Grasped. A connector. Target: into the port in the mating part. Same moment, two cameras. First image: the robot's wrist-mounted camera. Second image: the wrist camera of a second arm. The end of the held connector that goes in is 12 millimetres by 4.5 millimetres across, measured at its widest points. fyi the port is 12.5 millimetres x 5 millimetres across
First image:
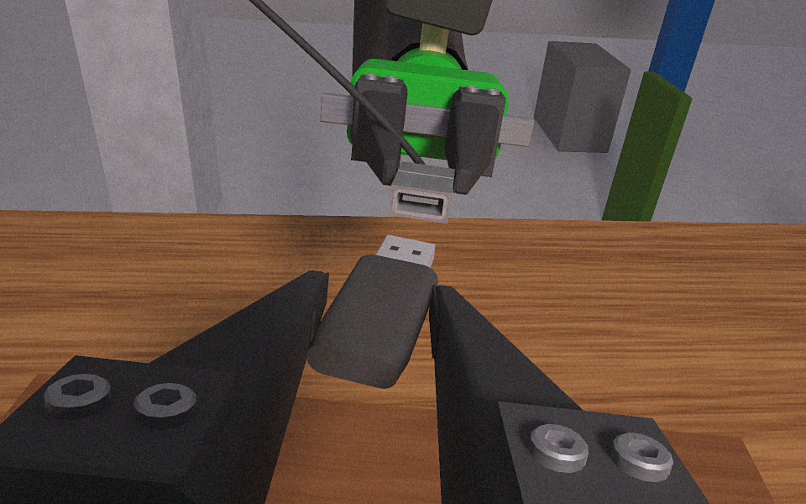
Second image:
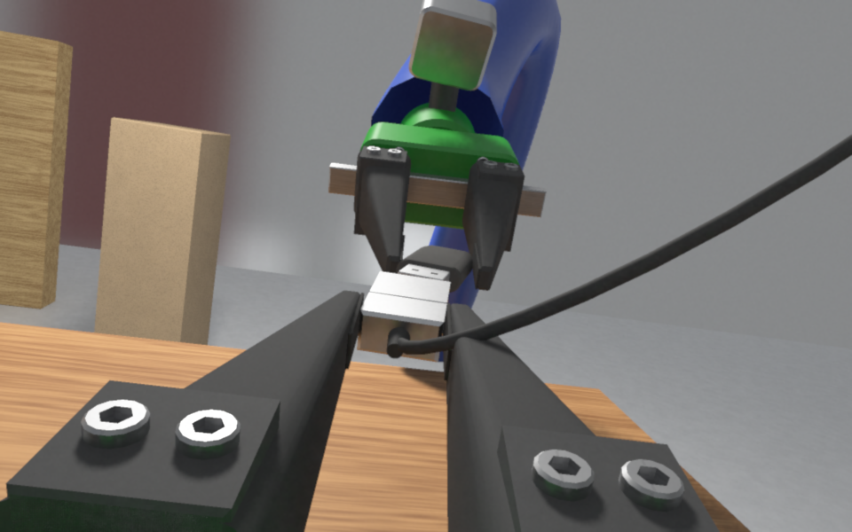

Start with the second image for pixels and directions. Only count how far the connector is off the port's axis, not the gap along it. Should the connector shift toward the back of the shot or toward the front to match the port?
Toward the front

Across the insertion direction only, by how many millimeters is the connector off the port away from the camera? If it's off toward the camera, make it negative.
+4.2 mm

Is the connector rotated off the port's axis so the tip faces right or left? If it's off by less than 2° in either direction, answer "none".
Left

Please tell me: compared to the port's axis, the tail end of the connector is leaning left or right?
Right

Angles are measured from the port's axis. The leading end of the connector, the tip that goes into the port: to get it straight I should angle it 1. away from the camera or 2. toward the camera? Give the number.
1
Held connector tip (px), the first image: (410, 246)
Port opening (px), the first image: (419, 204)
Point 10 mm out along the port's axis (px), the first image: (416, 217)
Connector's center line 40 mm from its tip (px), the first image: (358, 351)
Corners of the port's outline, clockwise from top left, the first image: (397, 192), (444, 198), (441, 216), (395, 209)
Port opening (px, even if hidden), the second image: (412, 294)
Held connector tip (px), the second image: (419, 283)
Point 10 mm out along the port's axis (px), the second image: (417, 280)
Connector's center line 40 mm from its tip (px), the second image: (444, 260)
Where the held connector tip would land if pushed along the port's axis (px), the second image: (410, 311)
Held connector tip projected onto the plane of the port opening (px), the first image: (417, 219)

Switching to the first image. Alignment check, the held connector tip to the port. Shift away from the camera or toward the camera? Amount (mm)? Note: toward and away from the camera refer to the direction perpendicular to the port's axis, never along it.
Toward, 4.2 mm

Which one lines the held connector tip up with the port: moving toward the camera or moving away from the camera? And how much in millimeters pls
Toward, 4.2 mm
